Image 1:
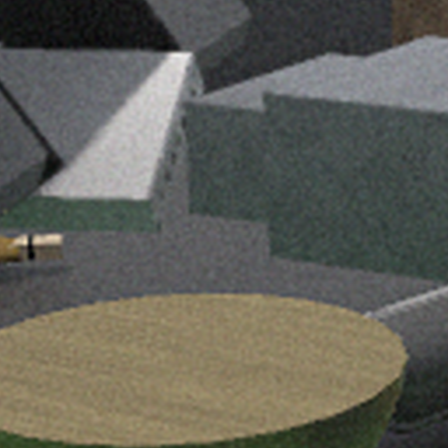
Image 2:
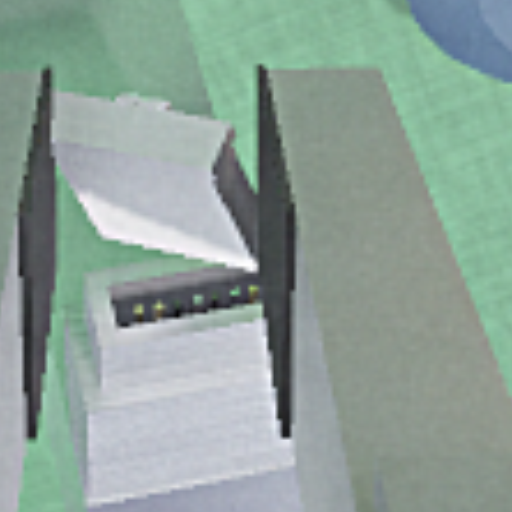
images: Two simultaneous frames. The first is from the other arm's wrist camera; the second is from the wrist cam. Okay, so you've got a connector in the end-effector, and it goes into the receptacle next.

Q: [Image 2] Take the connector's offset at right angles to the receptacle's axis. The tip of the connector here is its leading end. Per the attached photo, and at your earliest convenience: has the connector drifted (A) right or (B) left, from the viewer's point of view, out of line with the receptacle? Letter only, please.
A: B
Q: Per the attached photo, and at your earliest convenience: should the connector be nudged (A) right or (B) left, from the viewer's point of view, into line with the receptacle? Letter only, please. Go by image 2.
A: A
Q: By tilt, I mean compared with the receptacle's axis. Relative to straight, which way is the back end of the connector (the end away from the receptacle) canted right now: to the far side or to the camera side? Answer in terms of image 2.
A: Camera side
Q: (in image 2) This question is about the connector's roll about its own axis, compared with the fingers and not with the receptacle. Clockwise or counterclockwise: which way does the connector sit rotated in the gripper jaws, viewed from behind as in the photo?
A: Clockwise
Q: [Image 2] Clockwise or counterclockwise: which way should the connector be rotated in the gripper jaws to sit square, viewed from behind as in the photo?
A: Counterclockwise
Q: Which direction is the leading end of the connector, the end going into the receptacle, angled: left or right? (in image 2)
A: right
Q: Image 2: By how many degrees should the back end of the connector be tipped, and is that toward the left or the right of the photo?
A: 17.0°, toward the right.
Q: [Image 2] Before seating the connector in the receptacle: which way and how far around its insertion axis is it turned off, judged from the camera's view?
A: clockwise 35.2°
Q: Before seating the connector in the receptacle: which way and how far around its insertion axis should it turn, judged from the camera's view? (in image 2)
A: counterclockwise 35.2°
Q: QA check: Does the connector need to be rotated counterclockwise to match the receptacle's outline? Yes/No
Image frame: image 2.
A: Yes
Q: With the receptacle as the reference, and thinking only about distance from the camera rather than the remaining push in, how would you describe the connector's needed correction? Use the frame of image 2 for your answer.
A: Closer to the camera
